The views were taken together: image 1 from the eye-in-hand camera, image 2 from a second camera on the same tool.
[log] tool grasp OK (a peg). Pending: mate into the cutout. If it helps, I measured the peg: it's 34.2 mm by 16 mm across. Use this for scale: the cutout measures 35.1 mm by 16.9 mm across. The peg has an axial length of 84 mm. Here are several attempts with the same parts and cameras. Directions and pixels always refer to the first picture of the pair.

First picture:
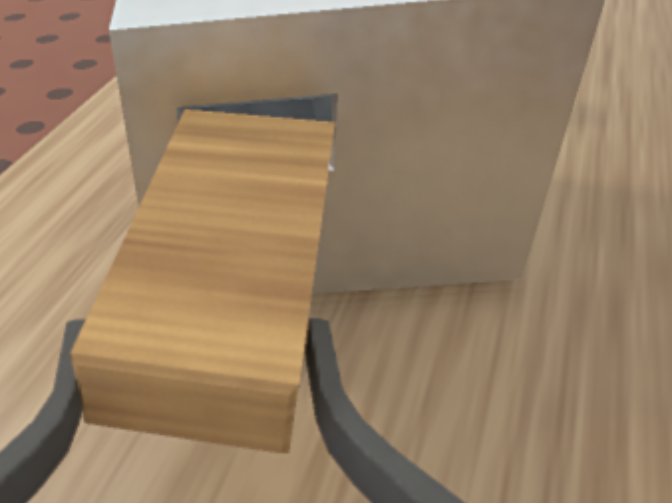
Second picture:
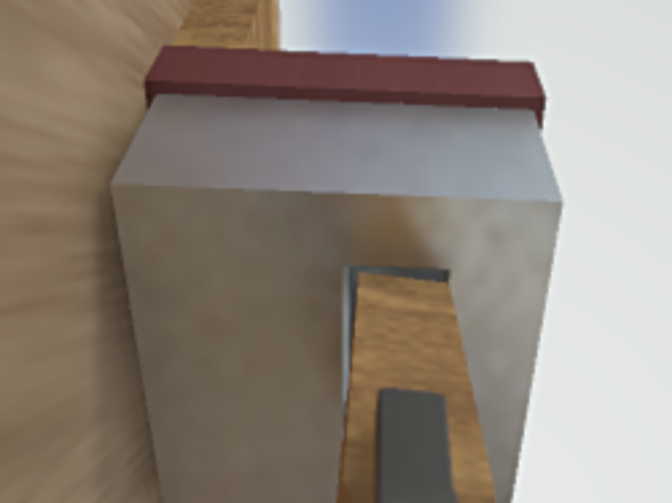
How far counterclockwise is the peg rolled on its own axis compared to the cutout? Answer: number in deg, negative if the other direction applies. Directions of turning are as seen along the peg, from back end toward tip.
-5
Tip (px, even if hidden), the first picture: (257, 146)
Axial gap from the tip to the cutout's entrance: 3.5 mm

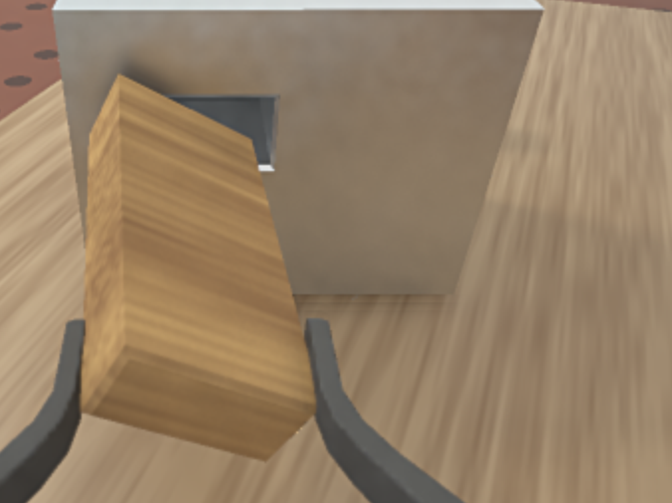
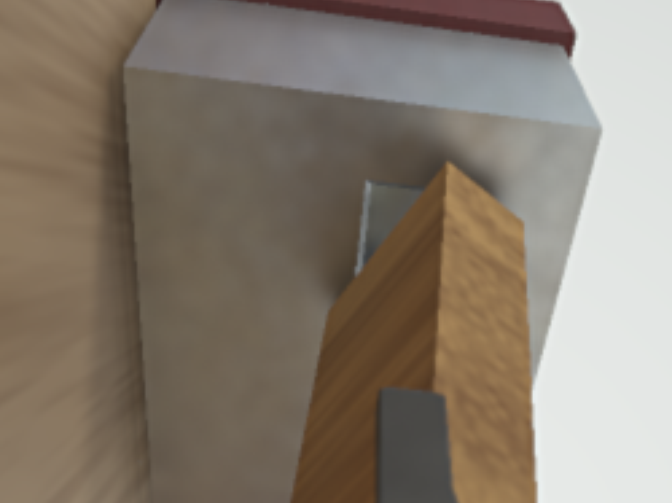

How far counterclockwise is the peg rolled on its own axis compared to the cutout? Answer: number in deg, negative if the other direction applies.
-29
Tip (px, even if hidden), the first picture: (171, 134)
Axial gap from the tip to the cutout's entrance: 3.4 mm

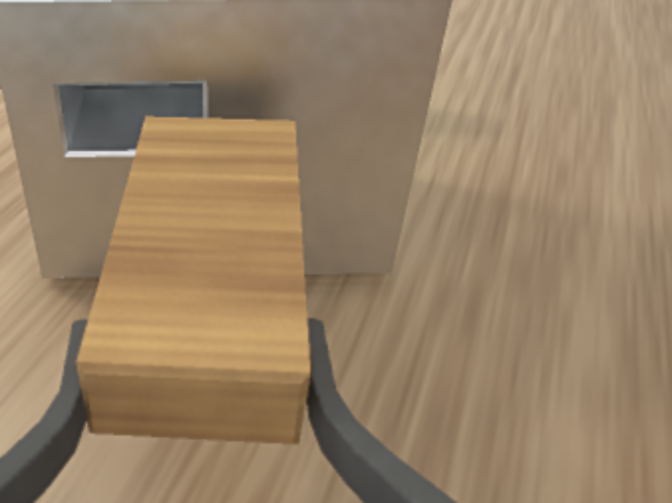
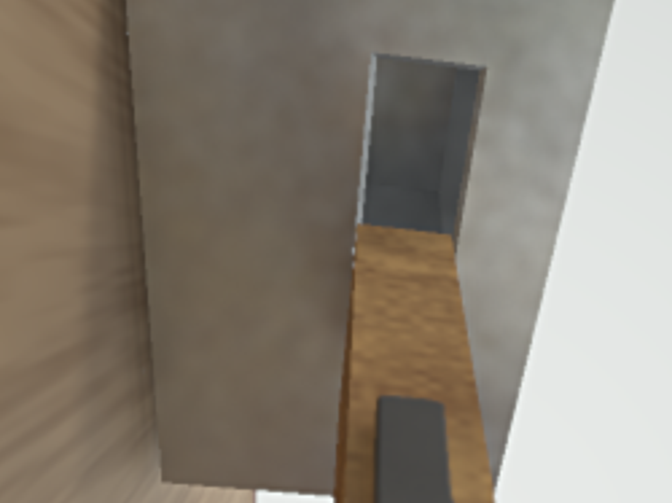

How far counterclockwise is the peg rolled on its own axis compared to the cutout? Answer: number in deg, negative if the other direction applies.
-1
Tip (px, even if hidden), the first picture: (219, 149)
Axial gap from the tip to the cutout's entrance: 12.5 mm
